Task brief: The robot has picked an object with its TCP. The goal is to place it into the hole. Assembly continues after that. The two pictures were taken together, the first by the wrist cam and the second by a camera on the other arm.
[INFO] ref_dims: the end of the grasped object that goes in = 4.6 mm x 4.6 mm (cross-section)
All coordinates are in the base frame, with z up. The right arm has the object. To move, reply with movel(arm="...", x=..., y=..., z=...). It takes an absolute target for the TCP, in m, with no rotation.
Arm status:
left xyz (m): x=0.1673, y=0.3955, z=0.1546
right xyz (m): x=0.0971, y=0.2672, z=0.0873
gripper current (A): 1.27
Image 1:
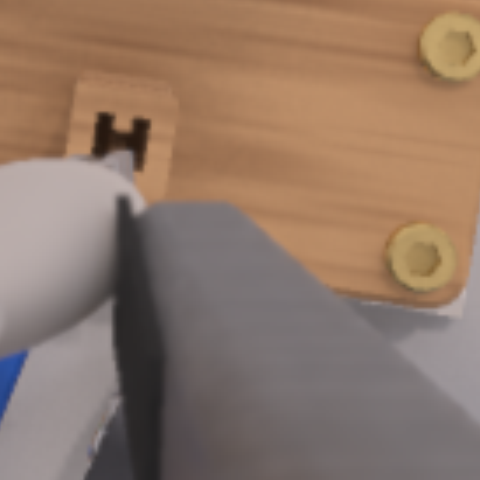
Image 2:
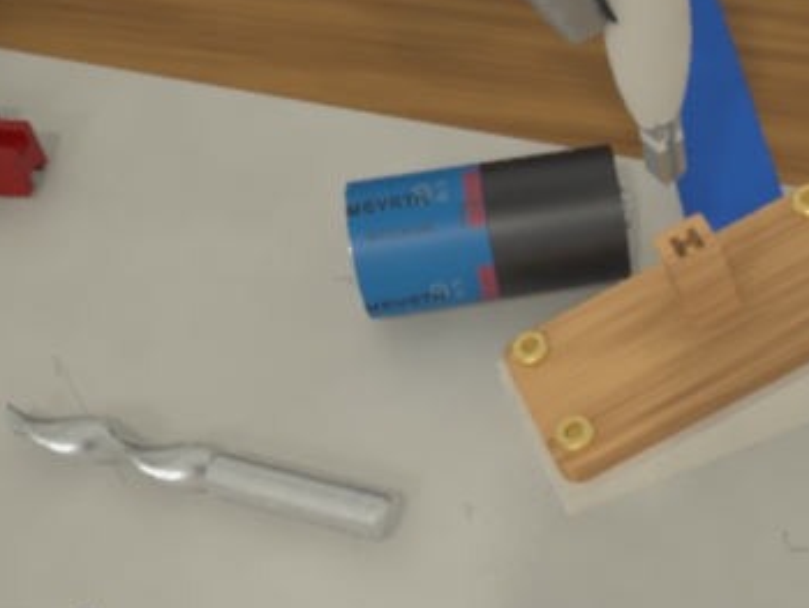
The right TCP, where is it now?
x=0.0971, y=0.2672, z=0.0873
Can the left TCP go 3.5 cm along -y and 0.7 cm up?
movel(arm="left", x=0.1673, y=0.3605, z=0.1616)
